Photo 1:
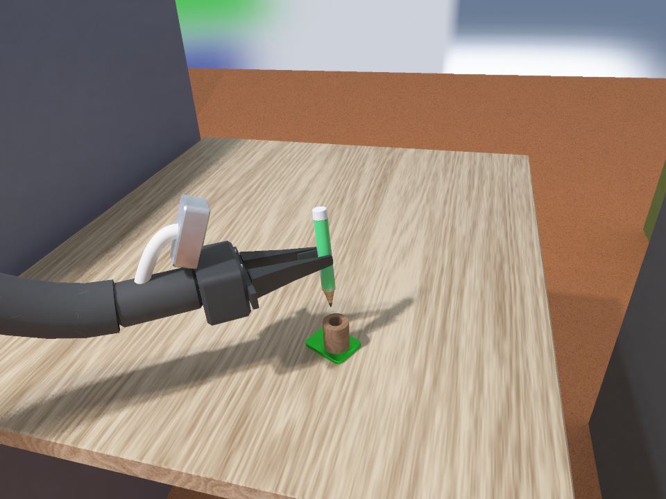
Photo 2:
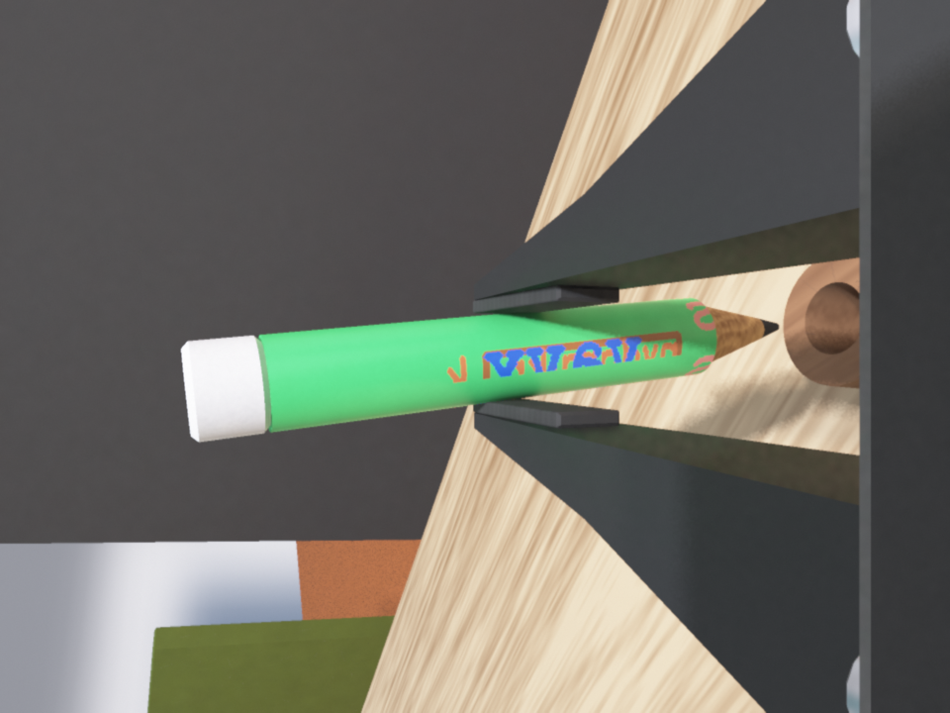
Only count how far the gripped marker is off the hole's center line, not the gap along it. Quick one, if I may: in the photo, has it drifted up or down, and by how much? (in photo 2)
Down, 3 mm
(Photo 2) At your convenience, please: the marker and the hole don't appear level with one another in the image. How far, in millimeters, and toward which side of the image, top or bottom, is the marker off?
Toward the bottom, 3 mm
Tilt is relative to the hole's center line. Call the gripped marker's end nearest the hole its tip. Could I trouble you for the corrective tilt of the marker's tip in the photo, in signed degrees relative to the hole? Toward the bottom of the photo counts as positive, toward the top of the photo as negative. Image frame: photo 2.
+11°
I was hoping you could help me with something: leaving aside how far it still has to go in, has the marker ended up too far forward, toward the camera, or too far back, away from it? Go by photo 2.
forward
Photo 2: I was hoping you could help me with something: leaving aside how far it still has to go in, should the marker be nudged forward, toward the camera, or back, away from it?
back
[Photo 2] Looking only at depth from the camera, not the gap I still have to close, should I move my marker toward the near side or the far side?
Toward the far side.
